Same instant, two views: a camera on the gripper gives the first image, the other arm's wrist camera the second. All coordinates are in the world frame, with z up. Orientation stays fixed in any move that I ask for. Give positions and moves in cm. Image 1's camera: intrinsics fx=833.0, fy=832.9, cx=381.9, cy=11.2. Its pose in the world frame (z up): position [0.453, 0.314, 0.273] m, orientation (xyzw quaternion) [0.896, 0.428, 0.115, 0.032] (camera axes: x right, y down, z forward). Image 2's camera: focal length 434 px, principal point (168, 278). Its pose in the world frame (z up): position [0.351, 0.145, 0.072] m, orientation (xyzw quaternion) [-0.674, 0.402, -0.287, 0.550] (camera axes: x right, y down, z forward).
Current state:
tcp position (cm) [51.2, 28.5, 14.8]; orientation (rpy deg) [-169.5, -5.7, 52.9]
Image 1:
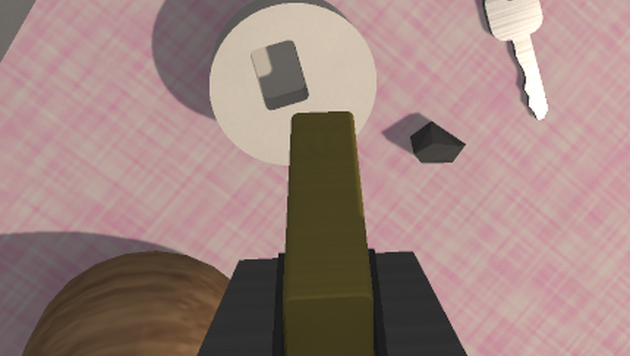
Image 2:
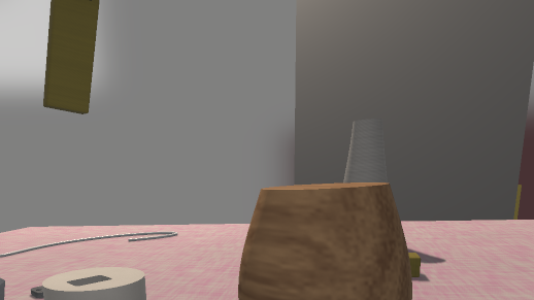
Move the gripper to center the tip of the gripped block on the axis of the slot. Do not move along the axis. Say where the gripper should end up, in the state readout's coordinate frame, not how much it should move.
[51.1, 28.0, 14.8]
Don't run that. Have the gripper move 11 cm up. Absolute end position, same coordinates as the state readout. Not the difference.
[51.2, 28.5, 25.8]
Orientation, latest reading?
[-169.5, -5.7, 52.9]
